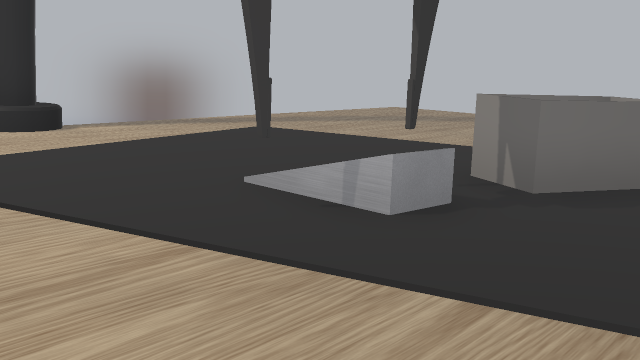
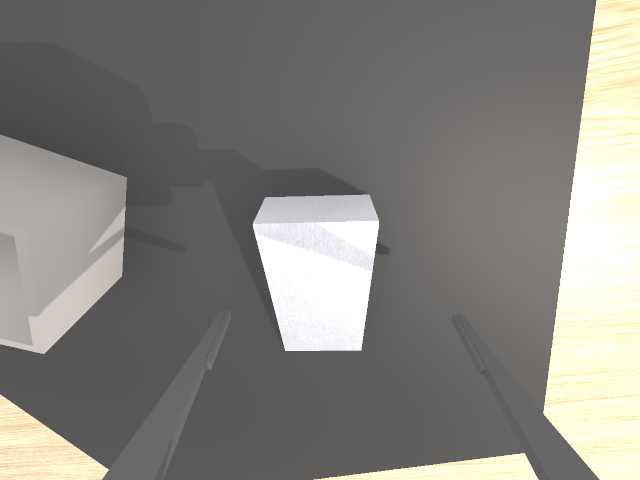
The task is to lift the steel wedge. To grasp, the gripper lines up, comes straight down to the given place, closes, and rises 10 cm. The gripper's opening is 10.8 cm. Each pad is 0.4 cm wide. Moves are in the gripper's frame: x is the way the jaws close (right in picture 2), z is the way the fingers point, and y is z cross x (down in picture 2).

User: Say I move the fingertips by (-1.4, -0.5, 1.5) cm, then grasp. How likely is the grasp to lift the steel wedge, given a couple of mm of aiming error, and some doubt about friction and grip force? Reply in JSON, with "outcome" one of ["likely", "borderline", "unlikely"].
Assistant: {"outcome": "borderline"}
